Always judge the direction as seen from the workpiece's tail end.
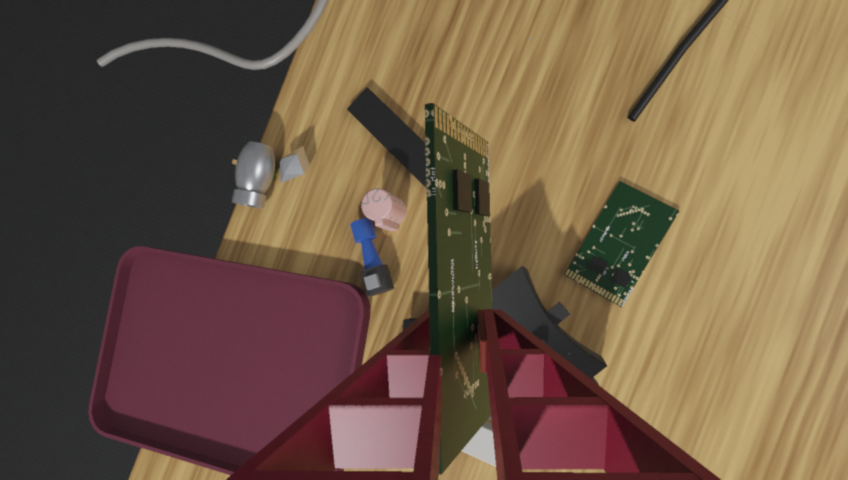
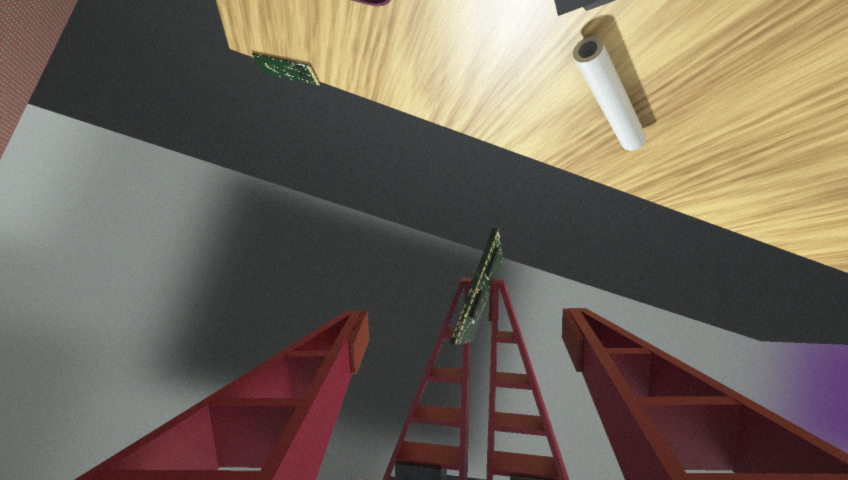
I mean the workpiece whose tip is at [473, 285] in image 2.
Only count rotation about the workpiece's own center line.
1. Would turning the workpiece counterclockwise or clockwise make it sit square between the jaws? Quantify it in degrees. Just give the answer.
18° clockwise
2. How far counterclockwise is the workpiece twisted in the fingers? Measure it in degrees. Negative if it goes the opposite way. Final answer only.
+18
